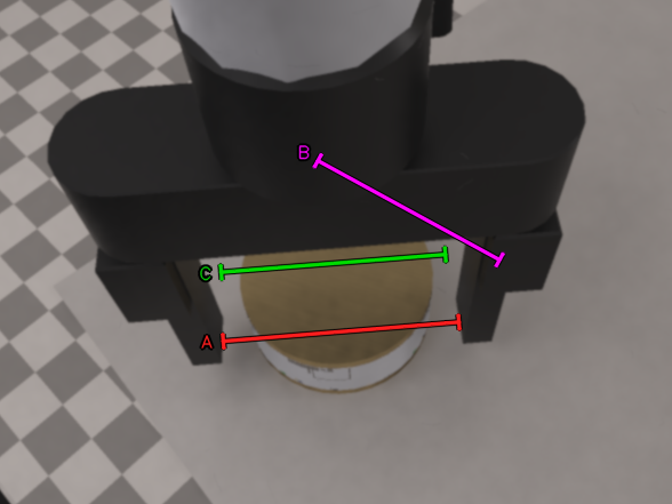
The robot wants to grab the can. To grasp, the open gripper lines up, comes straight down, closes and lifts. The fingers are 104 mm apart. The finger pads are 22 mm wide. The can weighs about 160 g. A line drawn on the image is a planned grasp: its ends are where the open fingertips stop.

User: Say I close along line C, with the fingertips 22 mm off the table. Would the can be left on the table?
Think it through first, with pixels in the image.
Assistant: Open fingertips: [221, 272] and [445, 254]
Way in: clear.
The fingers overlap it by 13 mm from their tips.
Width at the pads: 84 mm
Once gripped, the pads press on it head-on.
Weight: about 160 g
Center of mass: [338, 292], 12 mm horizontally from the middle of where it's gripped
The pads can hold that.
Answer: No.
